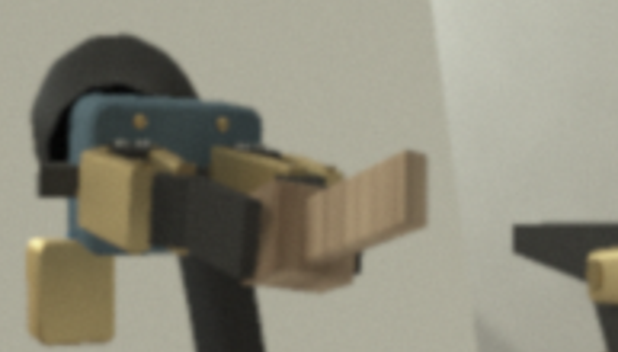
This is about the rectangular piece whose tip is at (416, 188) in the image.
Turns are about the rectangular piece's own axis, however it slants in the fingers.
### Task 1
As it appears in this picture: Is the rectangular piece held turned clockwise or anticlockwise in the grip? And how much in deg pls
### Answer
10 degrees clockwise
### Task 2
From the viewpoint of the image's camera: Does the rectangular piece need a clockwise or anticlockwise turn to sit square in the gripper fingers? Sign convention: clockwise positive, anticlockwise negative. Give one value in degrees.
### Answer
-10
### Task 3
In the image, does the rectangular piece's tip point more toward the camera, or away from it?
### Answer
Toward
